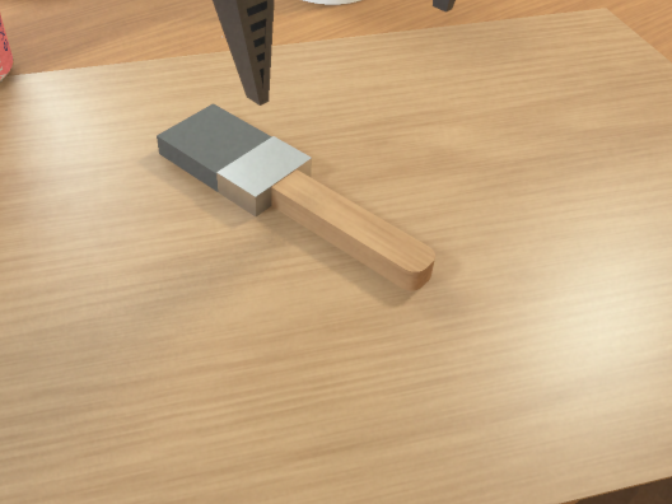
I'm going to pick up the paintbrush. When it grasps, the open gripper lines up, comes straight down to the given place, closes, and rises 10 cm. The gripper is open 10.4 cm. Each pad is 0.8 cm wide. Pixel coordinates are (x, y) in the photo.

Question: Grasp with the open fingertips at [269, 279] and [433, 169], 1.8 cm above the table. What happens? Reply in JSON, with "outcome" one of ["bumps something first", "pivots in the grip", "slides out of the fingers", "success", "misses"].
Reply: {"outcome": "misses"}
